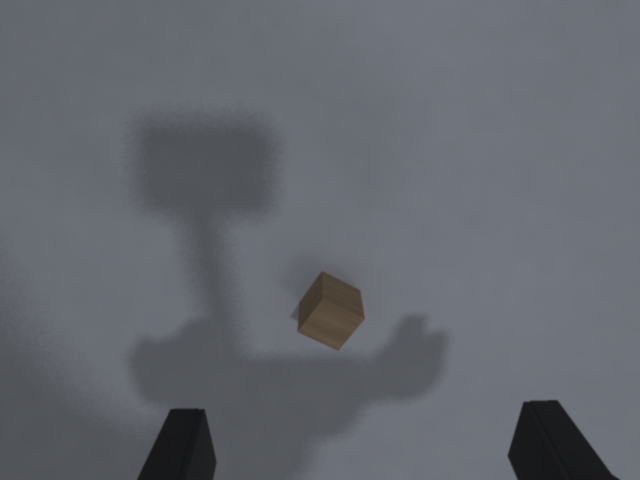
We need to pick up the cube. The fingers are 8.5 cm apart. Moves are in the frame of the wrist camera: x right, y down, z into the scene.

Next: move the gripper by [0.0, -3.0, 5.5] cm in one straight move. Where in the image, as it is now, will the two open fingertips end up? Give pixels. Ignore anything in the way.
[244, 300] and [451, 295]

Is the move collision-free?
Yes.

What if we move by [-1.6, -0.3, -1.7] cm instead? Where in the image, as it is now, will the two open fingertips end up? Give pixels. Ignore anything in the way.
[129, 453] and [481, 445]

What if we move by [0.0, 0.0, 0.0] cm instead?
[211, 436] and [514, 429]

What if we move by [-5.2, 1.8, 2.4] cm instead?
[76, 457] and [328, 451]

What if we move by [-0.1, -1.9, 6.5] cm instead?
[247, 323] and [444, 319]
